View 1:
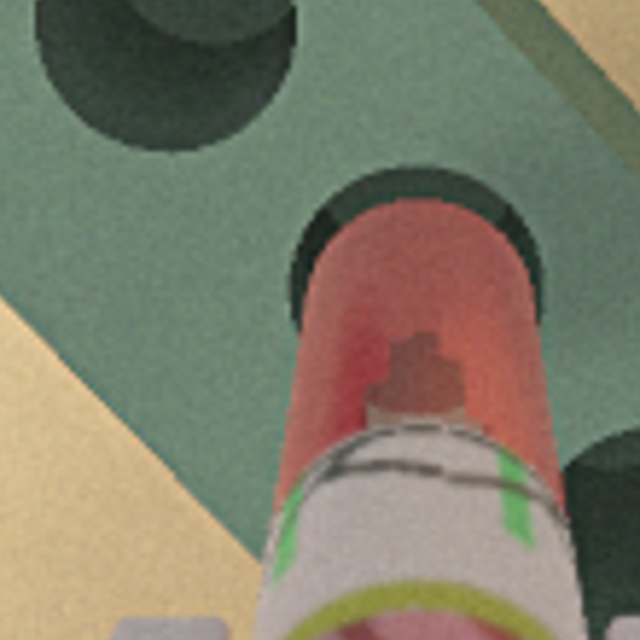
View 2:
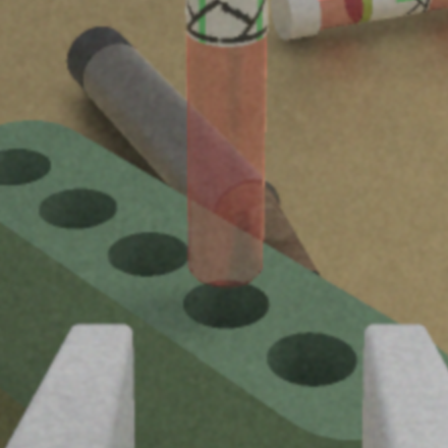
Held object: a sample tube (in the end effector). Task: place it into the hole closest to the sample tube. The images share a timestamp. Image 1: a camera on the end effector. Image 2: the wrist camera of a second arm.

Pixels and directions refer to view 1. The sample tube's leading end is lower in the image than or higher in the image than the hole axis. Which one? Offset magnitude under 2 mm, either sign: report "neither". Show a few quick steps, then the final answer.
Tip at [419, 307], hole at [416, 291]
Gap along the axis ≈ 8.2 mm
Pushed straight in, it lands at [419, 275]
Its miss has a component of 16.1 px toward the top of the picture
Scale that way ≈ 15.71 px/mm
Offset = 16.1 / 15.71 = 1.0 mm
Answer: neither
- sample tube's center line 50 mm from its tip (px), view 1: [419, 589]
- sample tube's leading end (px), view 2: [225, 269]
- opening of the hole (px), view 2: [226, 303]
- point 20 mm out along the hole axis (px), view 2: [226, 210]
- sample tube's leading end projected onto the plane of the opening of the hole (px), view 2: [225, 306]
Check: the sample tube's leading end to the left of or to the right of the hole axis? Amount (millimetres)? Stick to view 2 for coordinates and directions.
left, 0.2 mm
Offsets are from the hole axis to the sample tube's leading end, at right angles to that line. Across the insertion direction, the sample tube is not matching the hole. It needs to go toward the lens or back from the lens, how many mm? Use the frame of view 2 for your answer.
Back from the lens, 1.0 mm.
